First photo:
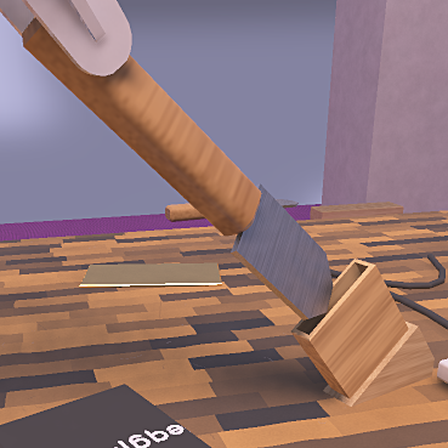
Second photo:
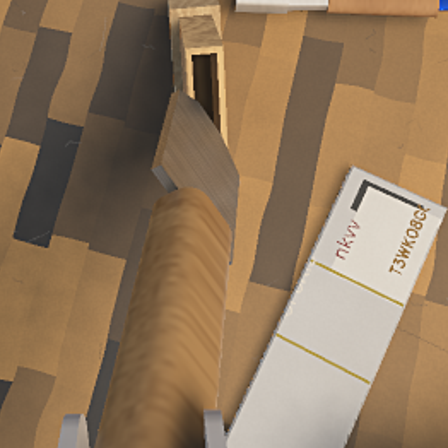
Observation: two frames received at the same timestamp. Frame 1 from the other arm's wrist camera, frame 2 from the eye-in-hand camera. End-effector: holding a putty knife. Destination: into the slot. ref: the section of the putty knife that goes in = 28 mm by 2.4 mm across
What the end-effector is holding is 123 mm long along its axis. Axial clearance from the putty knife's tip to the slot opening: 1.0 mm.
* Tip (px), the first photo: [328, 299]
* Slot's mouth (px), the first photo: [332, 297]
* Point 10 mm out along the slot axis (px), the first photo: [320, 278]
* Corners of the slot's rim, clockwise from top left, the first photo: [354, 262], [368, 266], [308, 335], [296, 328]
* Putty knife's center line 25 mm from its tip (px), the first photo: [283, 254]
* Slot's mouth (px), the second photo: [207, 113]
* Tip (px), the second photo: [208, 120]
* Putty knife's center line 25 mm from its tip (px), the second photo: [200, 170]
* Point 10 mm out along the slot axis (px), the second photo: [210, 127]
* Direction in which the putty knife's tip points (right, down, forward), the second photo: [0.23, -0.46, 0.86]
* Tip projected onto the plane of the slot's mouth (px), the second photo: [208, 119]
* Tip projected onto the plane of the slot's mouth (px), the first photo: [329, 301]

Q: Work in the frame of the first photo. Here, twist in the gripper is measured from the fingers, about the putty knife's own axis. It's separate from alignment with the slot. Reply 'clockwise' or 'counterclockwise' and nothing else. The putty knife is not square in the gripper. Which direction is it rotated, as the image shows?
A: counterclockwise

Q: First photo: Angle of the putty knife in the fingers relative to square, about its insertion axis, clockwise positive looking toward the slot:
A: -29.4°

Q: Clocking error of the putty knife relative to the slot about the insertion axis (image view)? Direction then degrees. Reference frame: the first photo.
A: CCW 28.8 deg

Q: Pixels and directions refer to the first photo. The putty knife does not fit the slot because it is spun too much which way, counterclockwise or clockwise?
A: counterclockwise

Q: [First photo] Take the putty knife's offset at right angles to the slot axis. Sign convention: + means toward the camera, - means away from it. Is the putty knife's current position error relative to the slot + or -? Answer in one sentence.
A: The error is +.

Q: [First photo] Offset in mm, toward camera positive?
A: 0.8 mm

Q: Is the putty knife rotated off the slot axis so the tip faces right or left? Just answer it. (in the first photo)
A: Right

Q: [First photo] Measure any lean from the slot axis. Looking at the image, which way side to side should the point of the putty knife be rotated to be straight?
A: Left

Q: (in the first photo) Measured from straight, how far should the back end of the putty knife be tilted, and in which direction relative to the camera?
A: 4.8°, toward the camera

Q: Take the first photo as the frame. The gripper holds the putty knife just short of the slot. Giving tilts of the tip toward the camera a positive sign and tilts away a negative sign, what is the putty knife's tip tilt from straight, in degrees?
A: +4.8°
